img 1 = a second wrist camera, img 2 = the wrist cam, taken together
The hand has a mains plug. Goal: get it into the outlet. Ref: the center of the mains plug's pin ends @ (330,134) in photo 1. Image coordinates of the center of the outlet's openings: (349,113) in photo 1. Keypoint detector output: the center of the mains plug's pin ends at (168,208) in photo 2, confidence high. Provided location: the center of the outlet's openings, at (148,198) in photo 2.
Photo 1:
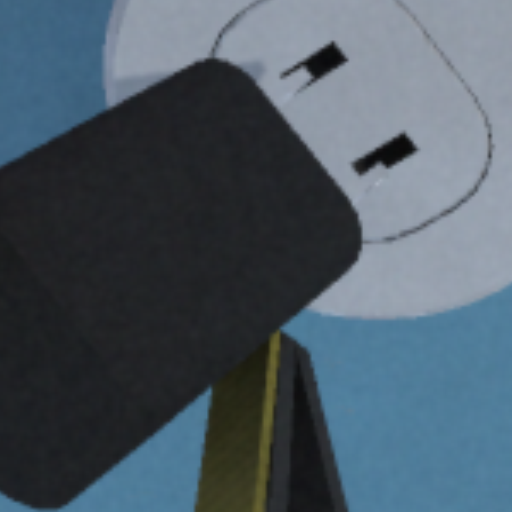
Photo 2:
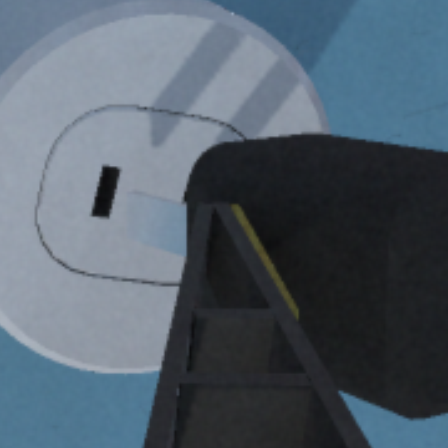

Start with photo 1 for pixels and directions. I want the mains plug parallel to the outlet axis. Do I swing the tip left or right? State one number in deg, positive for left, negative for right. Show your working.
Tip at (330,134)
50 mm back along its center line: (19,348)
If it were straight, that would be at (209,436)
The difference has a component of 212.0 px left
At about 12.74 px/mm, that's 212.0 / 12.74 = 16.6 mm
Its rear end leans asin(16.6 / 50) = 19° that way, so its tip points right
Answer: 19
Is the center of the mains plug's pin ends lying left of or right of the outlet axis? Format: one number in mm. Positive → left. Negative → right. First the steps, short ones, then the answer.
Tip at (330,134), outlet at (349,113)
Gap along the axis ≈ 5.7 mm
Pushed straight in, it lands at (340,109)
Its miss has a component of 9.7 px left
Scale that way ≈ 9.28 px/mm
Offset = 9.7 / 9.28 = 1.0 mm
Answer: 1.0
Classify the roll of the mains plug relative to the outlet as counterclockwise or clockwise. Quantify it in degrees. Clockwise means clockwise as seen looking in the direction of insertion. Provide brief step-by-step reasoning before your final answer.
Across its tip, its midline runs from (287,82) to (372,187)
Matched to the outlet, that would run from (295,76) to (364,193)
So it's rolled about 10° counterclockwise
Answer: Counterclockwise, 10°
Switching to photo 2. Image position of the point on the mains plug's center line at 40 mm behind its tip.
(396,269)
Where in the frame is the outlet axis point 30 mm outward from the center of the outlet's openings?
(228,282)
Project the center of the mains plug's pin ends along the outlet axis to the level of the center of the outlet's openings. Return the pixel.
(155,194)
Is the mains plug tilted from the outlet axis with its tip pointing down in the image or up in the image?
Down
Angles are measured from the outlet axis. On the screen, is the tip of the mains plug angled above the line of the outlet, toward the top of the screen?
No
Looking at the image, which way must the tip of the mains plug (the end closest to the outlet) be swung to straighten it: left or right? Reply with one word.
right
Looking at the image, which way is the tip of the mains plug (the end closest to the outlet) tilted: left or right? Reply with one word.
left
